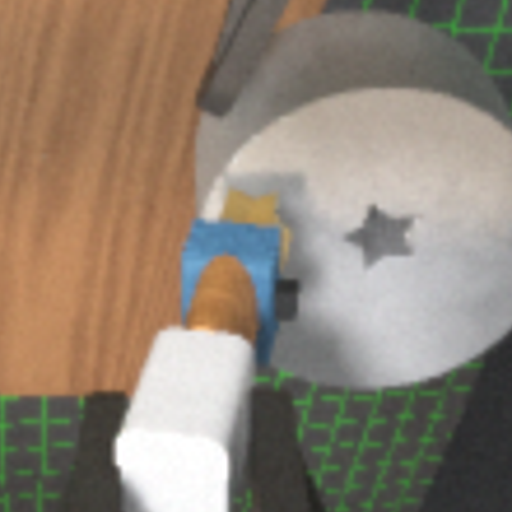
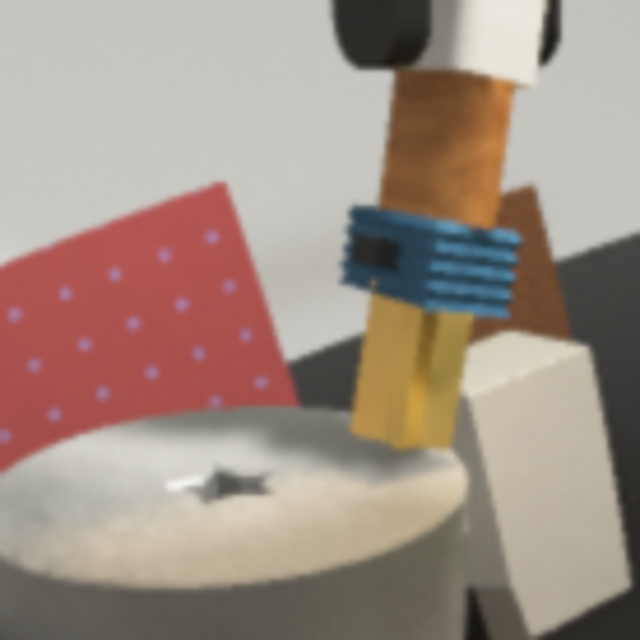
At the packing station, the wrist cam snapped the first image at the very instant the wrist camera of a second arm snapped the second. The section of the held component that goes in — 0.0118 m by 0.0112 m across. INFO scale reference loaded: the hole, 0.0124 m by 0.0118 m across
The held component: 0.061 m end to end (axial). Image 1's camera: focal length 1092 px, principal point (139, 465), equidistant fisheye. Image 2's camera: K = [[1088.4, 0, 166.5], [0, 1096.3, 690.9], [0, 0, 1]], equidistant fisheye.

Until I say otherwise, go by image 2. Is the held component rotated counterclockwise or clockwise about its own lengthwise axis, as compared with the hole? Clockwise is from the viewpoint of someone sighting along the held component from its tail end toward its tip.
Counterclockwise
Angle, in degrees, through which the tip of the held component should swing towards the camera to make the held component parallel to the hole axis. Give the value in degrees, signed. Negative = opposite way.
-3.6
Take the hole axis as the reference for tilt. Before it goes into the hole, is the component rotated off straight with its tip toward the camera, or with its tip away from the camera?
It's rotated with its tip toward the camera.
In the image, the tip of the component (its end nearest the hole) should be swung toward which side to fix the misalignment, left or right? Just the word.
right
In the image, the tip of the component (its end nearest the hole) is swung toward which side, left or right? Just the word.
left
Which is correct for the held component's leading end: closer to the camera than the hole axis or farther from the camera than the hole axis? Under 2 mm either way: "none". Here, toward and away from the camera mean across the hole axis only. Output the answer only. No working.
Farther
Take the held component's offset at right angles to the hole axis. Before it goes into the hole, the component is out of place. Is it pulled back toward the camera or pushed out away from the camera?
Pushed out
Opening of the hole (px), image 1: (382, 238)
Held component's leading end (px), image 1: (253, 217)
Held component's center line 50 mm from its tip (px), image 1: (191, 428)
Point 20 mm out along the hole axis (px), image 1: (402, 316)
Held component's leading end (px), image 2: (399, 438)
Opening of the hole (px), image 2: (226, 483)
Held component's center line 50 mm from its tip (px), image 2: (460, 13)
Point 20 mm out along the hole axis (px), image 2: (210, 311)
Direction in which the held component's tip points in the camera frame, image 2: [-0.09, 0.88, 0.47]
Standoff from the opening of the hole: 2.4 mm
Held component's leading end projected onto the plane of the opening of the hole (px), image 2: (400, 458)
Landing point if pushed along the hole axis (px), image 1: (253, 208)
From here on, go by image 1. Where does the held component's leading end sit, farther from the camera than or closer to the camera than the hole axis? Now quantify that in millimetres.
Closer, 9.7 mm
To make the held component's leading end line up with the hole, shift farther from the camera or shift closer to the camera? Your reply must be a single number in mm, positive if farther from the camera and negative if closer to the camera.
9.7
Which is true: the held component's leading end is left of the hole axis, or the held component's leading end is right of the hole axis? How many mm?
Left, 18.9 mm
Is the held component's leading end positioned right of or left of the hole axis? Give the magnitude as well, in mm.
Left, 18.9 mm
